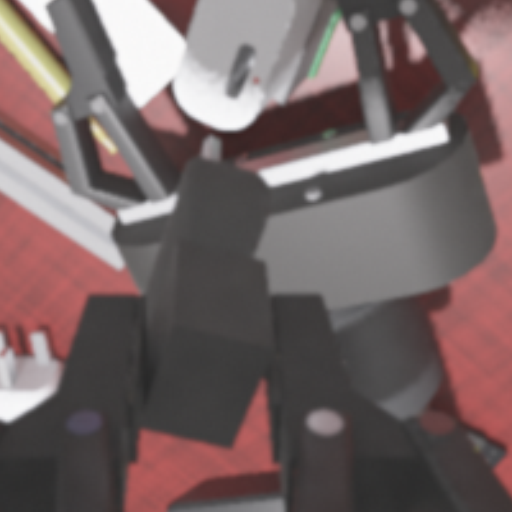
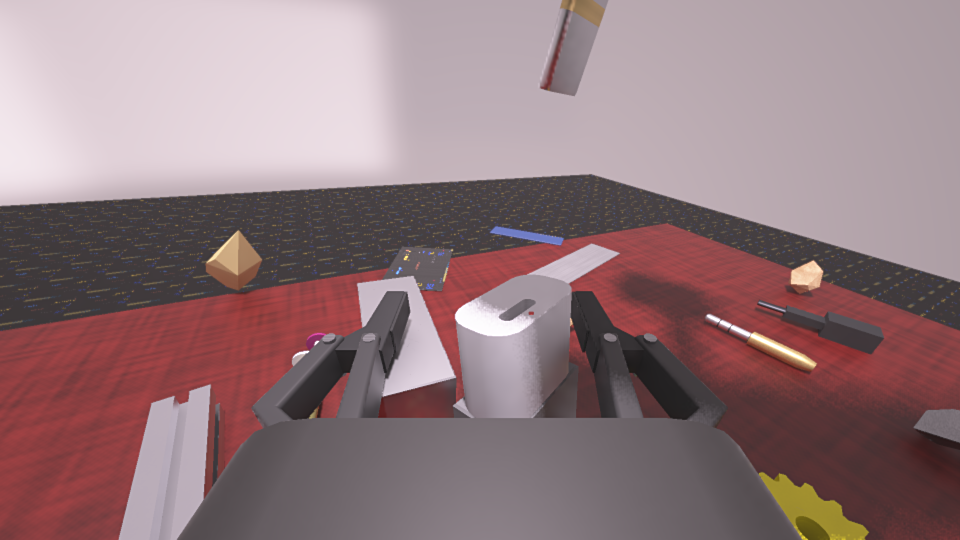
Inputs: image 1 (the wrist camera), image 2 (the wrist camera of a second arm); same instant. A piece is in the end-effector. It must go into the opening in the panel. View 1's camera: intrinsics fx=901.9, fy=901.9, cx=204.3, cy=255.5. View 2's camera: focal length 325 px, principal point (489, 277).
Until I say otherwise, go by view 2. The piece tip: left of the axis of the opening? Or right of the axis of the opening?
right
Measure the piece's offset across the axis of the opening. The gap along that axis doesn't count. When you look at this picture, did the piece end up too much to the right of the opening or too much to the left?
right
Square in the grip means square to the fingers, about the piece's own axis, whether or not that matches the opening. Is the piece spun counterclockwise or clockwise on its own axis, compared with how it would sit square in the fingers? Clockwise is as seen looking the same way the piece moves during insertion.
clockwise
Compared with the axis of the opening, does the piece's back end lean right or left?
right
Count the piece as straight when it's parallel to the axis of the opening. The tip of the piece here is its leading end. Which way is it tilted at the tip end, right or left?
left
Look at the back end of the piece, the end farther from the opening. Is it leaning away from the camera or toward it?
Toward it
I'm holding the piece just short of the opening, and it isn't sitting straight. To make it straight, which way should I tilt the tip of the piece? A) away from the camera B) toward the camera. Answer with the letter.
B
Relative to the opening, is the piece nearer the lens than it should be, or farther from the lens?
Nearer
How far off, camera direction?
6.8 mm too close to the camera.
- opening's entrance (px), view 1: (239, 72)
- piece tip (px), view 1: (204, 166)
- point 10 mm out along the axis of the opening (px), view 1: (228, 81)
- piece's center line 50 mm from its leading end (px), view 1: (204, 285)
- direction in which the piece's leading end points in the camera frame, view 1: [0.00, -0.53, 0.85]
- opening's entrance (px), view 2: (517, 309)
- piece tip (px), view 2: (557, 92)
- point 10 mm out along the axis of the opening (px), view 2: (517, 283)
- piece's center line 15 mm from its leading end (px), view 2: (580, 18)
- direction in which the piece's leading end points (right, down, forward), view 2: [-0.24, 0.80, 0.55]
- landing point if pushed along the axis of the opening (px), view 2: (553, 319)
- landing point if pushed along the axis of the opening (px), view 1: (282, 88)
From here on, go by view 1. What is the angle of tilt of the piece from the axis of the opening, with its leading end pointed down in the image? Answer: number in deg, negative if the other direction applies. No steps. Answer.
-4.4
